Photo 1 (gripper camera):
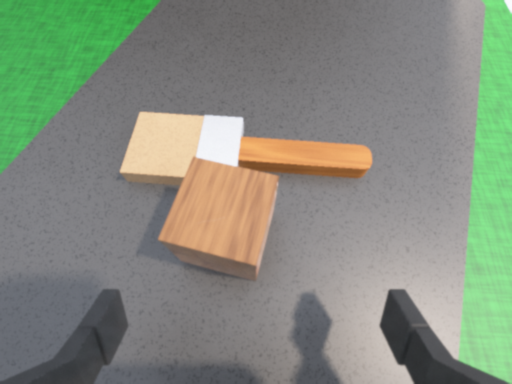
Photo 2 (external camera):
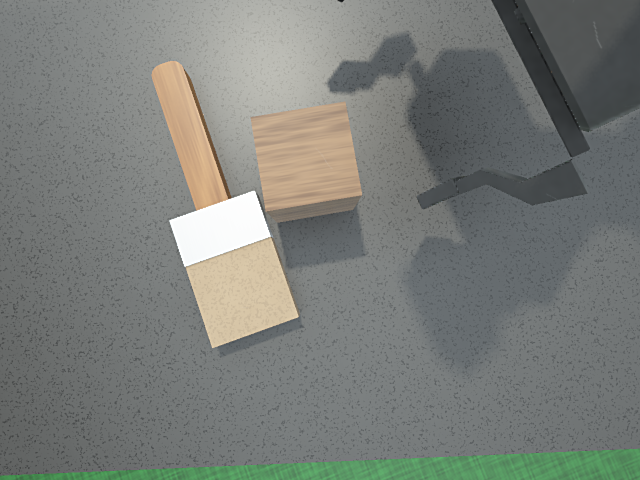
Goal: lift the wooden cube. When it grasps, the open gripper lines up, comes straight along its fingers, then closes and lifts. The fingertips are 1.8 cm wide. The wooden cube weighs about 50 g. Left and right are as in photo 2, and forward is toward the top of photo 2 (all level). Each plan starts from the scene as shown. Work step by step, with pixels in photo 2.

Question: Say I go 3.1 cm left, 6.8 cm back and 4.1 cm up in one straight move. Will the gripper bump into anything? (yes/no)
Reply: Path of the gripper's tip: (376, 93) to (305, 229)
Height above the table: 4.0 cm to 8.1 cm
Nothing is in the way.
Answer: no

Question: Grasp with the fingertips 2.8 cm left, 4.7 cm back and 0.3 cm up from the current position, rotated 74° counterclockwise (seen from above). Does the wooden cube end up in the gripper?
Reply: Open fingertips: (201, 209) and (428, 175)
Their height above the table: 4.2 cm
Way in: clear.
The fingers overlap it by 1.3 cm from their tips.
Width at the pads: 4.3 cm
Once gripped, the pads press on it head-on.
Weight: about 50 g
Center of mass: (307, 168)
The pads can hold that.
Answer: Yes.

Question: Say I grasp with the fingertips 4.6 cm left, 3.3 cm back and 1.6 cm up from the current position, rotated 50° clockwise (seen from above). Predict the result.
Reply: Open fingertips: (217, 264) and (327, 44)
Their height above the table: 5.5 cm
Way in: clear.
Between the pads: nothing. They close 0.6 cm to the side of it.
Answer: The fingers miss it, and close on air.
